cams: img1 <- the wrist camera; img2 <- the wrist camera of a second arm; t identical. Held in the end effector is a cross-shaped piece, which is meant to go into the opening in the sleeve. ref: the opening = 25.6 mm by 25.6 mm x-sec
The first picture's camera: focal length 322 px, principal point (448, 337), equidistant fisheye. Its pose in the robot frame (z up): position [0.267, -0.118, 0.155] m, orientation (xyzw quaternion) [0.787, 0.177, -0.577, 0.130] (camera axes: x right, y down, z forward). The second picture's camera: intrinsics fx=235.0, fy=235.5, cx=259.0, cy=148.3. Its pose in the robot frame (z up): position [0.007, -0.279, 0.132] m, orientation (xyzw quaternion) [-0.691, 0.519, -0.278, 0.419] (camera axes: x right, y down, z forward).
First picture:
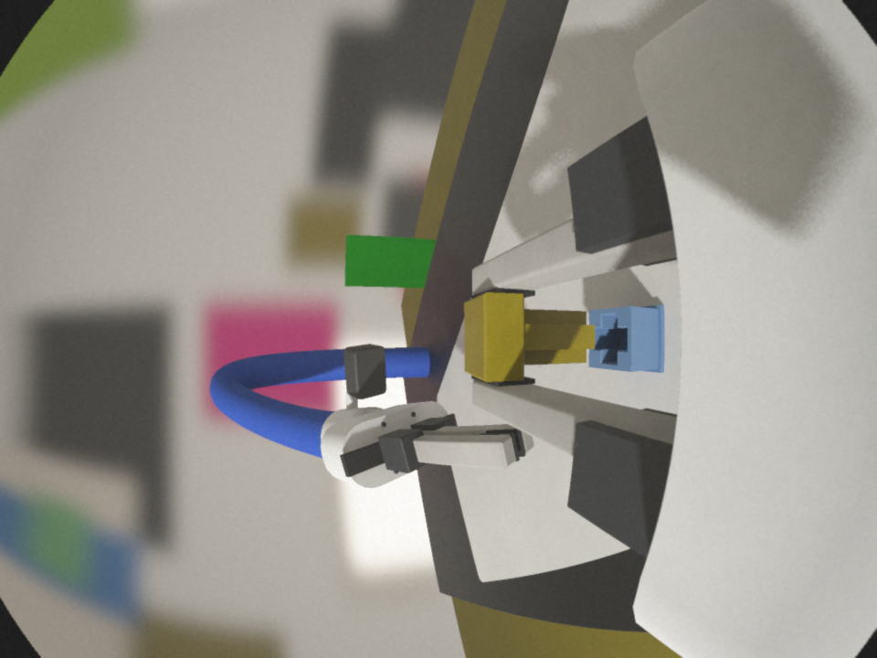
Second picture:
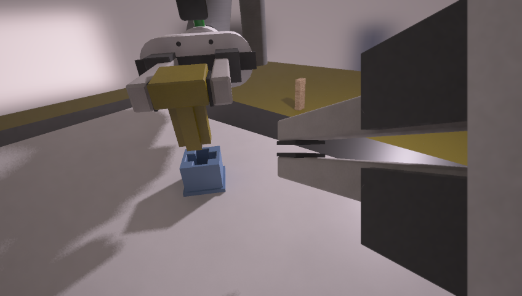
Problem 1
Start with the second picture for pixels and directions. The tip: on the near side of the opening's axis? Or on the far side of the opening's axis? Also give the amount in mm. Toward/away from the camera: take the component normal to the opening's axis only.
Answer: Near side, 3.8 mm
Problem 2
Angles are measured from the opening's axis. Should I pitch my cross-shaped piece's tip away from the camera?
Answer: No.
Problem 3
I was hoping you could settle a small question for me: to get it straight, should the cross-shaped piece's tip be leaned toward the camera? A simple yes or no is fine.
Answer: Yes
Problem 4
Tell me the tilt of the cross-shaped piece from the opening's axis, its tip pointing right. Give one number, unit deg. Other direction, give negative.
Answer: 1
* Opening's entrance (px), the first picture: (608, 338)
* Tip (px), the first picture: (580, 336)
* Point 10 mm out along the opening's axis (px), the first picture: (595, 339)
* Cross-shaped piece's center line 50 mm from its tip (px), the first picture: (487, 337)
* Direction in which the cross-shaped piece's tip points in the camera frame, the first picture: [0.98, 0.00, 0.18]
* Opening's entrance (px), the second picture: (201, 156)
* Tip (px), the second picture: (195, 141)
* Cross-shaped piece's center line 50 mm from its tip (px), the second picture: (181, 82)
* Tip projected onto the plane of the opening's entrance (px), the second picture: (199, 158)
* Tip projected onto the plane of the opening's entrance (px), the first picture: (603, 336)
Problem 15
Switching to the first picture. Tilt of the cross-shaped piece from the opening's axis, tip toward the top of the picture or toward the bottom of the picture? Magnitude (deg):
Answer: 0°
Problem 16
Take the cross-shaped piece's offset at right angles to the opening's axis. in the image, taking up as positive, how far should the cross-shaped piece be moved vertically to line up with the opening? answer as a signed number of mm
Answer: -1.1 mm
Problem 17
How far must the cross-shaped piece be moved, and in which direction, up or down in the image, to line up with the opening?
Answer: 1.1 mm down
